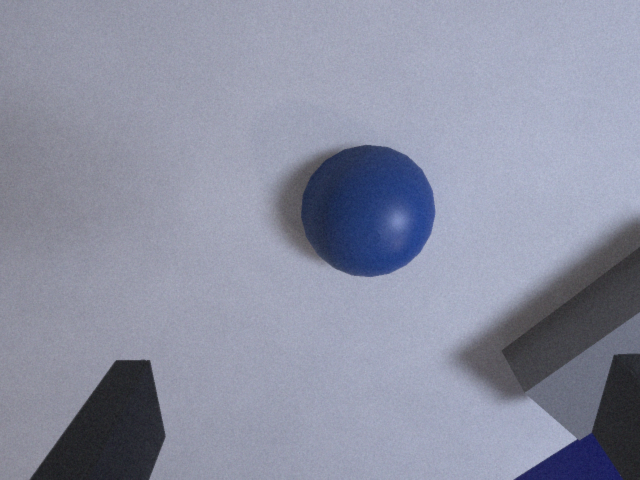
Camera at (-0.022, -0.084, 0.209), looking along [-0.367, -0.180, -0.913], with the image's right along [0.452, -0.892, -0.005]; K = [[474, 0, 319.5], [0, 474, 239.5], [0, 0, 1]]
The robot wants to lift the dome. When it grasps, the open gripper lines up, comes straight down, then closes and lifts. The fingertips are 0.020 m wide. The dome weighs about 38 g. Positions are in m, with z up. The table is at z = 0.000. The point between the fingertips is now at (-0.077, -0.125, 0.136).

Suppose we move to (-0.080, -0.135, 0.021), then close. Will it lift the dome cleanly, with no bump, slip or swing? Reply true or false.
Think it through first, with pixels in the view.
Open fingertips: (264, 221) and (471, 217)
Their height above the table: 0.021 m
Way in: clear.
The fingers overlap it by 0.010 m from their tips.
They meet a corner or a slope.
That's too steep for friction to hold.
Answer: false

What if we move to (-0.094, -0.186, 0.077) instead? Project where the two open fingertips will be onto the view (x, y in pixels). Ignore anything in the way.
(362, 375) and (616, 372)

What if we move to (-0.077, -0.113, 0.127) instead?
(120, 349) and (535, 344)

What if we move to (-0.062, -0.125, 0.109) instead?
(214, 277) and (584, 271)

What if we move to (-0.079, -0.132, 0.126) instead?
(201, 385) and (597, 381)

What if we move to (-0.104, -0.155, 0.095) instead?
(264, 402) and (549, 398)
